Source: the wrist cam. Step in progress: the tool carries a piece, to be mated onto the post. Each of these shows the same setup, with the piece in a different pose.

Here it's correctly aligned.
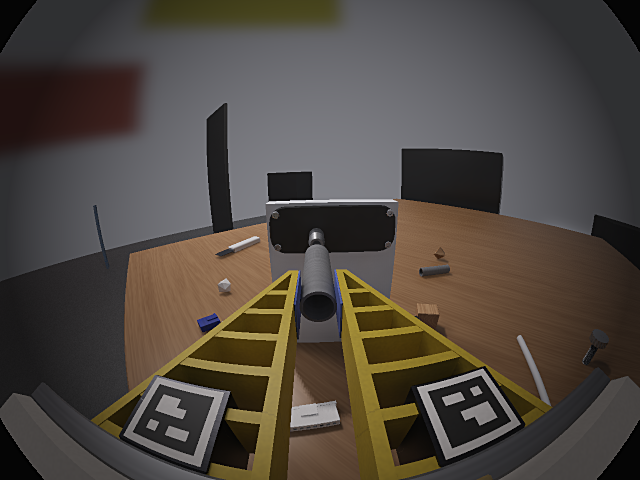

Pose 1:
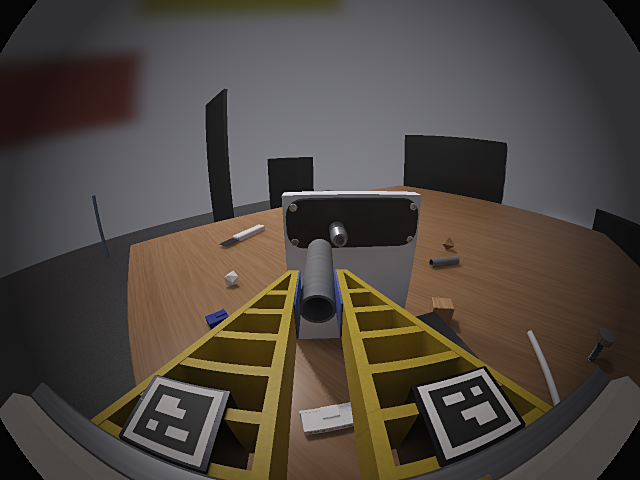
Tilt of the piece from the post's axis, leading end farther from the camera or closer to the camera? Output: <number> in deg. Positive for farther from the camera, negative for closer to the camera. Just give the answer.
-1
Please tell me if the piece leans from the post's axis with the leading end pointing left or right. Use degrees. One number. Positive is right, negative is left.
2
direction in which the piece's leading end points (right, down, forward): [0.01, -0.36, 0.93]

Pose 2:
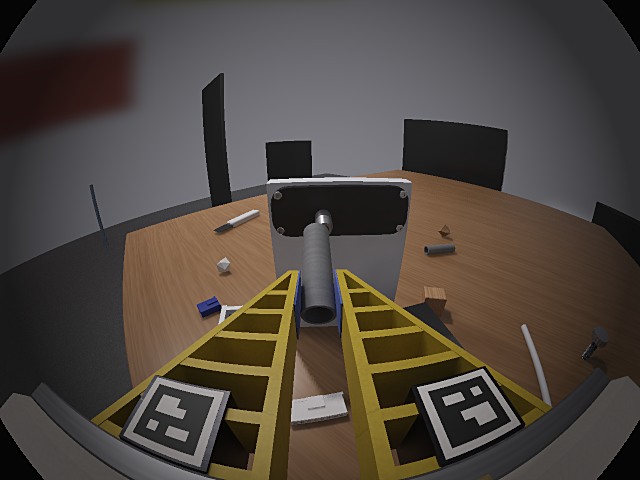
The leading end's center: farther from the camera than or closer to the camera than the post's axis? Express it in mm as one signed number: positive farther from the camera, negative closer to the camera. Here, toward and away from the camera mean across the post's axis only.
-3
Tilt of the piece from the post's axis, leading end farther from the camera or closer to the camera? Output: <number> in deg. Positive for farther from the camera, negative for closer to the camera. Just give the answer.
-13
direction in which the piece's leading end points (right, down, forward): [-0.03, -0.61, 0.79]

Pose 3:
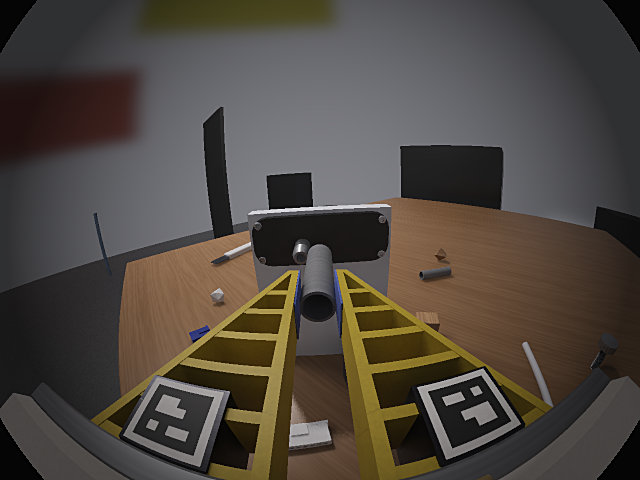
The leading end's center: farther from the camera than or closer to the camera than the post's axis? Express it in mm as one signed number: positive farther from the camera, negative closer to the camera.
-4
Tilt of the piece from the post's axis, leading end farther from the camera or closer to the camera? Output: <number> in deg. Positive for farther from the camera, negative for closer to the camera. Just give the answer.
0
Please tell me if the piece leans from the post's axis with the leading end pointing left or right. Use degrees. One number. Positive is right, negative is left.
2
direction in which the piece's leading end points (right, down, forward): [0.01, -0.28, 0.96]

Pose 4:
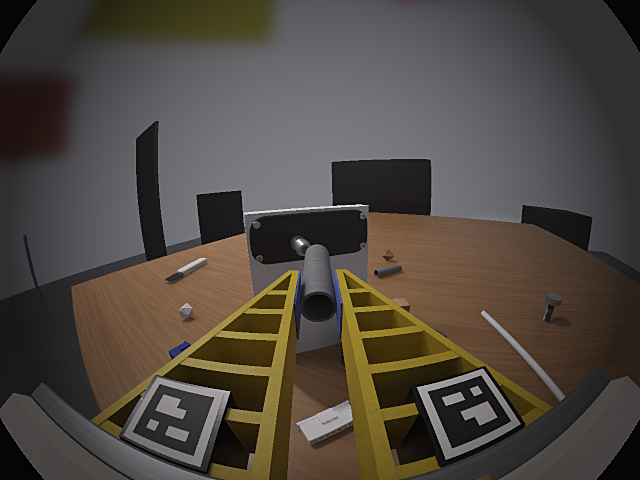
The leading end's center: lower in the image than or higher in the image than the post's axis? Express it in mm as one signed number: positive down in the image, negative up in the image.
-2
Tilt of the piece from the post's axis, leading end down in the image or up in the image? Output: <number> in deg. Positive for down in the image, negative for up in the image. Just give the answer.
-4
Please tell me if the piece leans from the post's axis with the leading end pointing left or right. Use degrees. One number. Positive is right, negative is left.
18
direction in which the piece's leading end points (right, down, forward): [-0.02, -0.28, 0.96]

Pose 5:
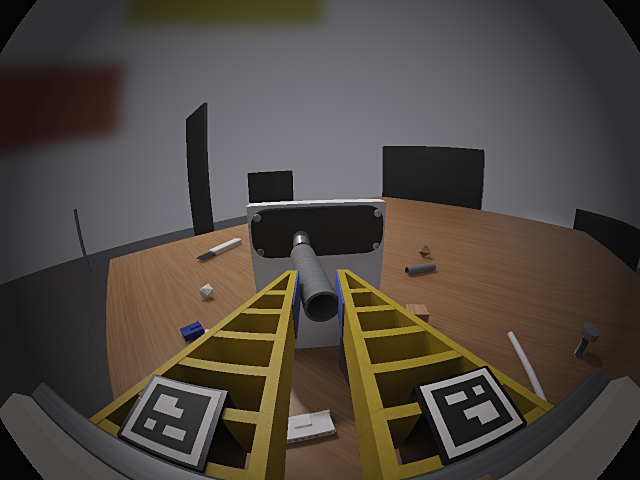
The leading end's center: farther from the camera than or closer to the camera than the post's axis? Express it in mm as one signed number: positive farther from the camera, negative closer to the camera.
0
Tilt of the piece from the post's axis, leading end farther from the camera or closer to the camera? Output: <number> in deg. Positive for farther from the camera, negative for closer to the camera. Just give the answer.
-1
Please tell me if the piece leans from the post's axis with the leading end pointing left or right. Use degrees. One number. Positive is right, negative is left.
-6
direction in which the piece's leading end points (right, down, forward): [-0.21, -0.29, 0.93]

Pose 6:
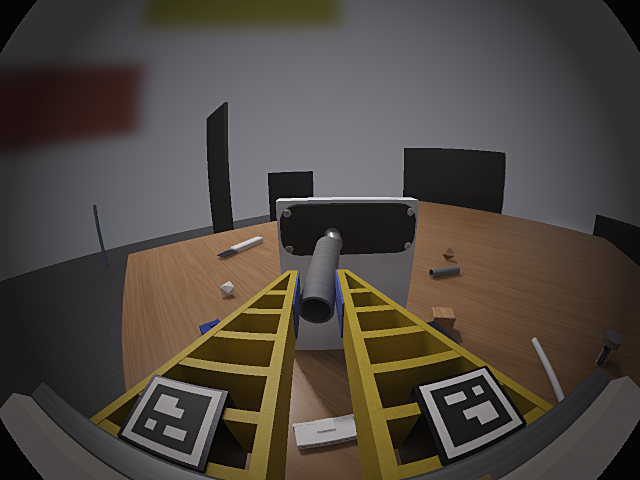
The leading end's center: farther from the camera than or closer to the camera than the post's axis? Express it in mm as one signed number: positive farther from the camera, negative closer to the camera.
-2
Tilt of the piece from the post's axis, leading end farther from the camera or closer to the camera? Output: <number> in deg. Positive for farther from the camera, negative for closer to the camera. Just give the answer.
-6
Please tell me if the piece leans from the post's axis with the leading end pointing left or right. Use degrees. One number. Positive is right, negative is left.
9
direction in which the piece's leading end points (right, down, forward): [0.12, -0.41, 0.91]
